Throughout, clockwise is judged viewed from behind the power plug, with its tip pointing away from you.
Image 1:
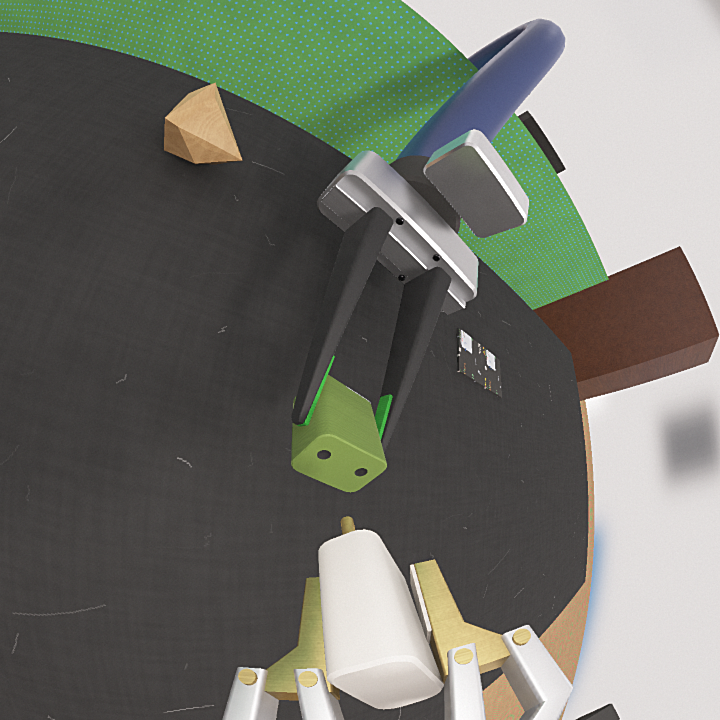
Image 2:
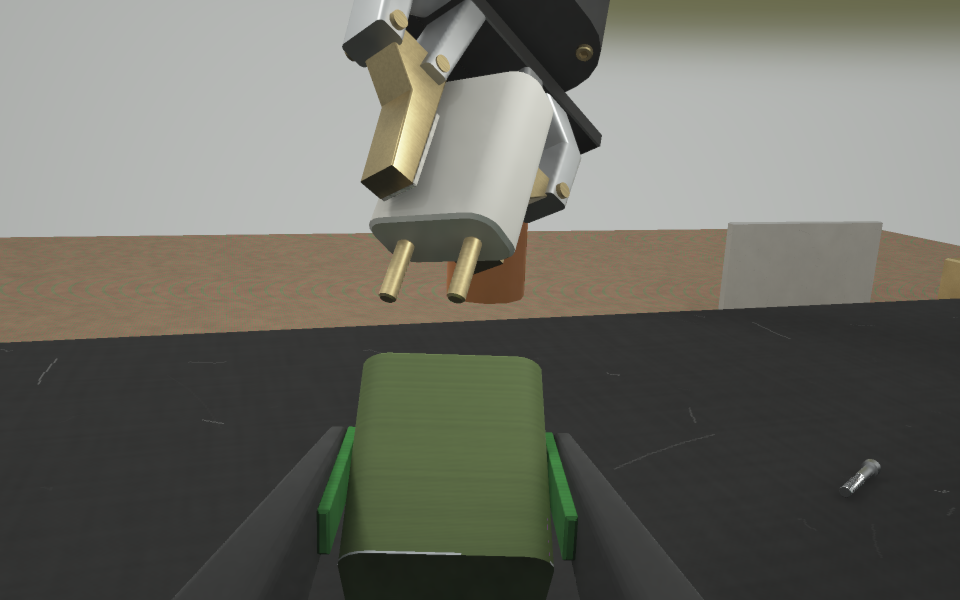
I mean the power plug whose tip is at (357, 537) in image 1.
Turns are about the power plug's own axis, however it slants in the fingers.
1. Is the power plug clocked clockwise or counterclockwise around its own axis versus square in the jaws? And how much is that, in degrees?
16 deg counterclockwise
